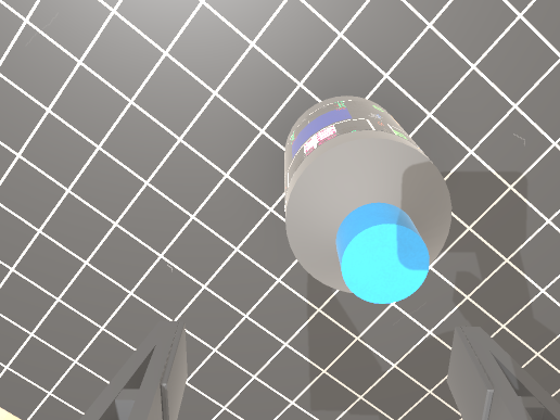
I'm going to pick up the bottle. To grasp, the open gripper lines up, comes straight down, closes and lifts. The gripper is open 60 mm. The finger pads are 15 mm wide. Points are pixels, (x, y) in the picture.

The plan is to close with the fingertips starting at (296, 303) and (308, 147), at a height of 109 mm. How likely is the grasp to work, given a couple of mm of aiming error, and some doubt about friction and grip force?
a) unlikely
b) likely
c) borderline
a
